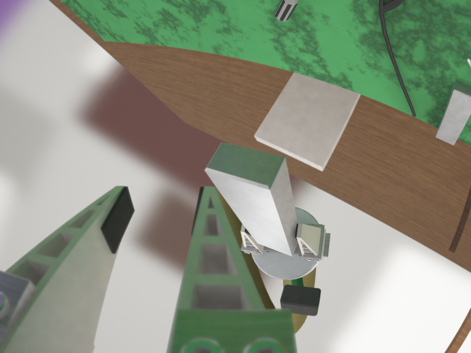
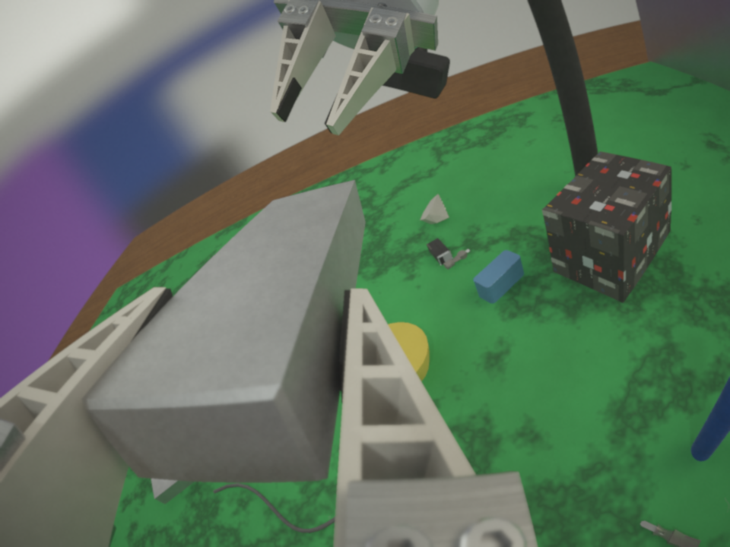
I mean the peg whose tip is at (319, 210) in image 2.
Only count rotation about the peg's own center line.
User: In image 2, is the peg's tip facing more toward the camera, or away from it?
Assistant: Away
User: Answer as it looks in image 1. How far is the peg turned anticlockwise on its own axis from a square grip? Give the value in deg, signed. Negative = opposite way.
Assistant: -14
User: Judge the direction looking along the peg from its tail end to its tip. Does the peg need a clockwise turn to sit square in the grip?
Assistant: Yes
